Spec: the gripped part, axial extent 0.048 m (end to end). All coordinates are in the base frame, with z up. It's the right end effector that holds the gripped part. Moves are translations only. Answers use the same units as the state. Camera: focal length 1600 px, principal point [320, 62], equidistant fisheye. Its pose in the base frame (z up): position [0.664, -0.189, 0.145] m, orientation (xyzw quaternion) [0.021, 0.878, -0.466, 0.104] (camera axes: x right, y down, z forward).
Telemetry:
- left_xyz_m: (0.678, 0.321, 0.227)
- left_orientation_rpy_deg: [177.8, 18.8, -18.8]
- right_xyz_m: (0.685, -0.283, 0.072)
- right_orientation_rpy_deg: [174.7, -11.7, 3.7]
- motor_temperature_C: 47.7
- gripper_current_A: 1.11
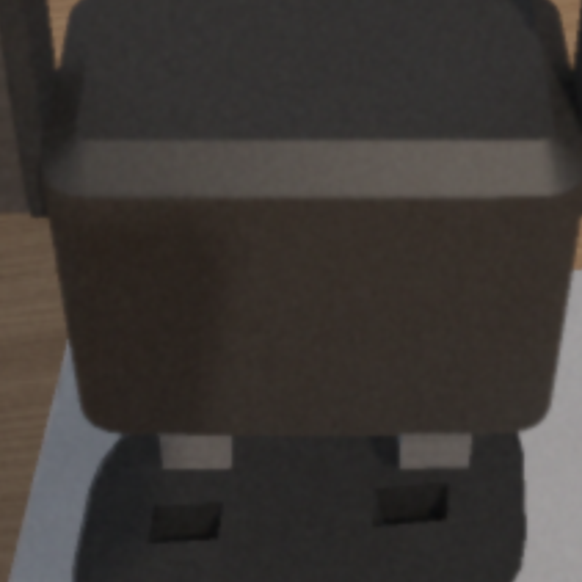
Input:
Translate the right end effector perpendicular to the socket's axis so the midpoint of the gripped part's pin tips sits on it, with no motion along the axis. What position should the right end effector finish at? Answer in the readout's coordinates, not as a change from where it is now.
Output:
(0.688, -0.281, 0.072)
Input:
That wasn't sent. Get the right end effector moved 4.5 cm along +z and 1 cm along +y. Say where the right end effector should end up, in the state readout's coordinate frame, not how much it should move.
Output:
(0.685, -0.273, 0.117)
